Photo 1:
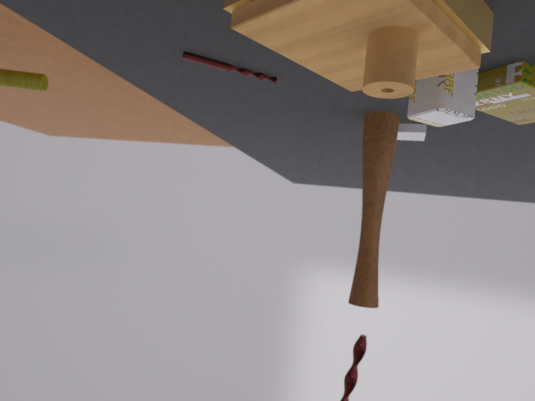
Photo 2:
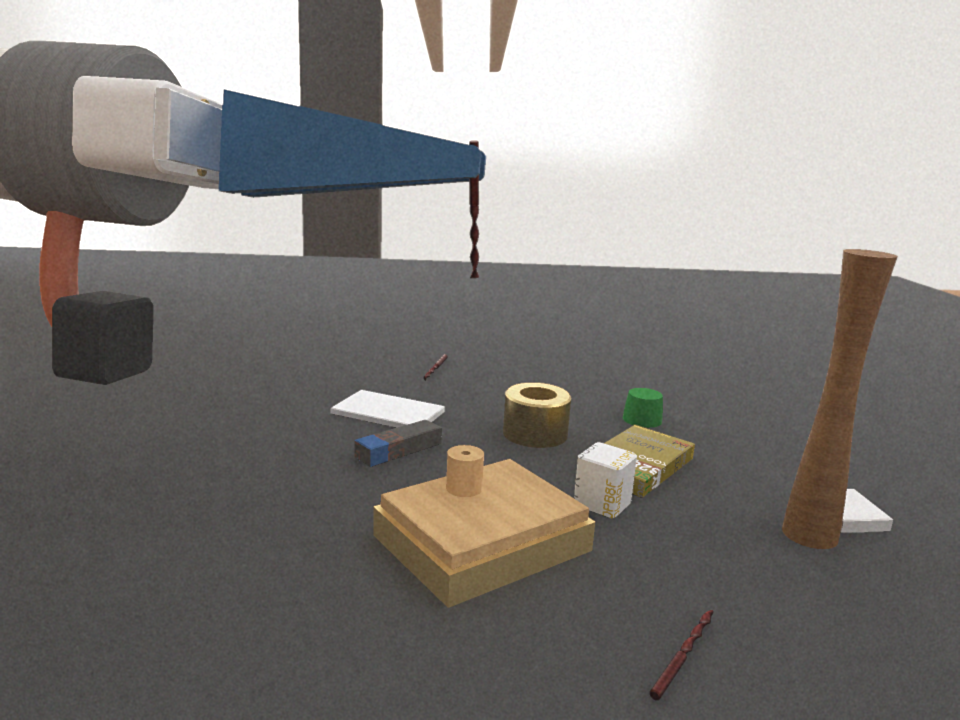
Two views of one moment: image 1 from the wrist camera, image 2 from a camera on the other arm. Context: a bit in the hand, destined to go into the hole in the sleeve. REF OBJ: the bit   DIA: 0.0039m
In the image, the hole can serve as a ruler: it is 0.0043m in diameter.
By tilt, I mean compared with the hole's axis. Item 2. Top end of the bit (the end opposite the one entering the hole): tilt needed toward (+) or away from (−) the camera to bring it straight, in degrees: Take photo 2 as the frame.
-11°
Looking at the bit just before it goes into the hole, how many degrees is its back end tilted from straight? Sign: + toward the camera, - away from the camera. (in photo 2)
+11°
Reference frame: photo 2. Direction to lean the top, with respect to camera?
Away from the camera.
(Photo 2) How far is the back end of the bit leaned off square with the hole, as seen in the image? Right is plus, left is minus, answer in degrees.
-3°
